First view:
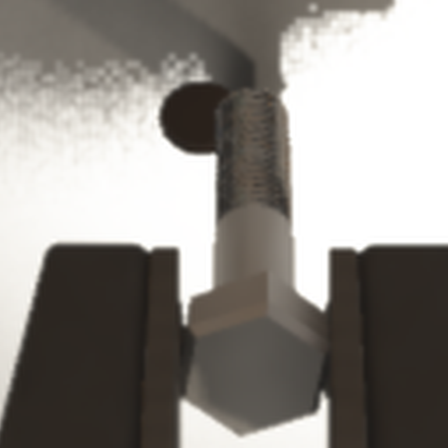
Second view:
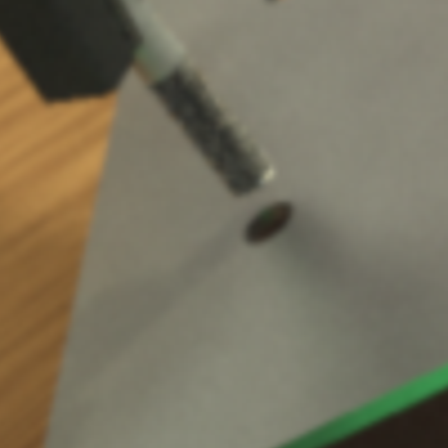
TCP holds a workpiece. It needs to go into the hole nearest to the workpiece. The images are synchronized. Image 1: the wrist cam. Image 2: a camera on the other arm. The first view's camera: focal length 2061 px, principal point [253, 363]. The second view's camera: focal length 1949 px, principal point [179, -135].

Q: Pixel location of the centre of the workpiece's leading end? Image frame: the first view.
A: [253, 120]
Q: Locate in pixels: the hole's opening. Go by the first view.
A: [200, 119]
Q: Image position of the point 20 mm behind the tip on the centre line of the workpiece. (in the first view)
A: [254, 256]
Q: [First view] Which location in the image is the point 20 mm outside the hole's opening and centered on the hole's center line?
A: [194, 252]
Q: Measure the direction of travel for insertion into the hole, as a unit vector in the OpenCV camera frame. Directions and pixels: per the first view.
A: [0.00, -0.57, 0.82]
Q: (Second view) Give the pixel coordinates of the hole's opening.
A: [267, 222]
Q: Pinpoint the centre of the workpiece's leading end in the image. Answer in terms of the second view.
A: [253, 180]
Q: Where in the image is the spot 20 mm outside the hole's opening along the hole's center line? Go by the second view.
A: [165, 94]
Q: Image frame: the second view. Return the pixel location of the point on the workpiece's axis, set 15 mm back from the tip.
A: [178, 84]
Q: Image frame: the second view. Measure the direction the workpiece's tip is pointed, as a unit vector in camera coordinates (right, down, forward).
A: [0.57, 0.76, 0.30]
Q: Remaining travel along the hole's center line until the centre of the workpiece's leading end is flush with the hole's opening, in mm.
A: 3 mm
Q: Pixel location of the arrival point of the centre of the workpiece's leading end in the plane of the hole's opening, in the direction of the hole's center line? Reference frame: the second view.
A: [269, 200]
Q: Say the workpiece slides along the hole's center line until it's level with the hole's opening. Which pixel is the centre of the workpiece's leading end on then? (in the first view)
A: [253, 101]
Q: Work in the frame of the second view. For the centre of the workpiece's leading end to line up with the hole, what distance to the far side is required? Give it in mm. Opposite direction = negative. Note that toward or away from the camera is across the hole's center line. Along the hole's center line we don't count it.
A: -4
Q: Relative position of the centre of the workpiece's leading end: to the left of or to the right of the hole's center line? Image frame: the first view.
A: Right
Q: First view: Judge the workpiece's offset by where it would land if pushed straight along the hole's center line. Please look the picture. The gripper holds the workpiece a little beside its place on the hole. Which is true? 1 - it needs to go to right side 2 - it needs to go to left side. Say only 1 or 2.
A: 2
